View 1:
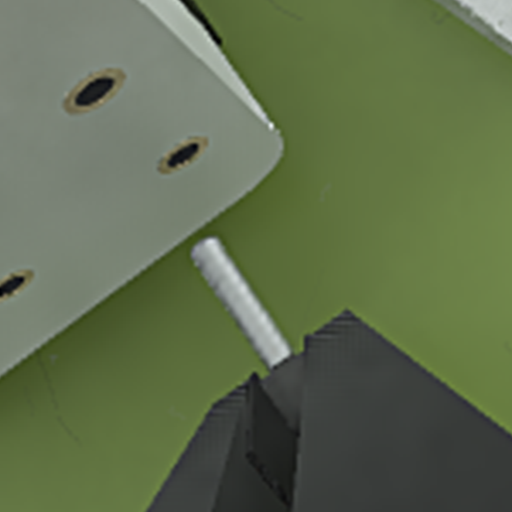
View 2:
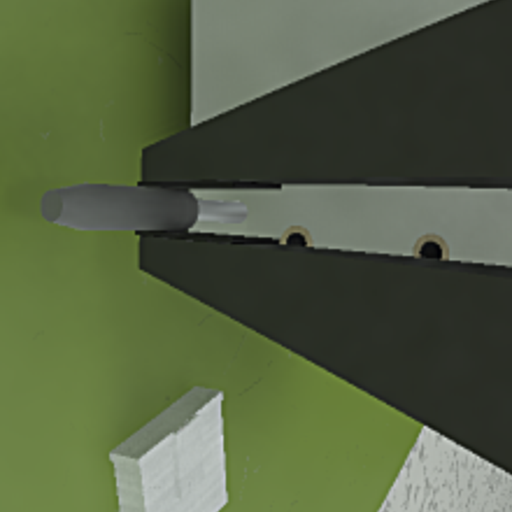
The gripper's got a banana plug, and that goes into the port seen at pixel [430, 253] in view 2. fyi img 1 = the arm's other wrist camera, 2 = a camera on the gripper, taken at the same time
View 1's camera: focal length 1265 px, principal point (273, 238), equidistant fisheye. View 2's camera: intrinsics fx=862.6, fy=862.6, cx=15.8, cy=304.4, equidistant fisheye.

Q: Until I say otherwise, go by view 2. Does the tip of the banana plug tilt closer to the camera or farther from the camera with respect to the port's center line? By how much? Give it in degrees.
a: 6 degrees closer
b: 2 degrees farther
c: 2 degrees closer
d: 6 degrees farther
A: a
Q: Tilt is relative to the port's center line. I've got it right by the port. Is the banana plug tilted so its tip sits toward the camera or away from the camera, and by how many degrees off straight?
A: Tip toward the camera, 6°
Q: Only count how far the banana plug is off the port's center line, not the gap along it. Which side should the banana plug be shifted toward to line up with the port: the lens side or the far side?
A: the lens side
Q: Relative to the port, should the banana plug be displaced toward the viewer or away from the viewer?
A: Toward the viewer
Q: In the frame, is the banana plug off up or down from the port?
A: up
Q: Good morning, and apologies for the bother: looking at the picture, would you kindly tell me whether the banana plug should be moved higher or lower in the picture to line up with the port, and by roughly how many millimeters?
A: Lower, by 7.0 mm
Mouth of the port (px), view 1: (94, 91)
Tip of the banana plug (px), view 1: (201, 243)
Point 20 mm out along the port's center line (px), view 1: (201, 255)
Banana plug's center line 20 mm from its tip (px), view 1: (294, 379)
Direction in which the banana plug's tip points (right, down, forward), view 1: [-0.56, -0.81, 0.19]
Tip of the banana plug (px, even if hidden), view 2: (240, 212)
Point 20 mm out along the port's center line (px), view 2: (397, 255)
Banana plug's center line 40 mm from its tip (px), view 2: (93, 207)
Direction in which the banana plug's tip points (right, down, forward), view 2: [0.75, -0.06, 0.66]
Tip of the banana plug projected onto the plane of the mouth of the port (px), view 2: (257, 213)
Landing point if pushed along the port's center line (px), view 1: (170, 197)
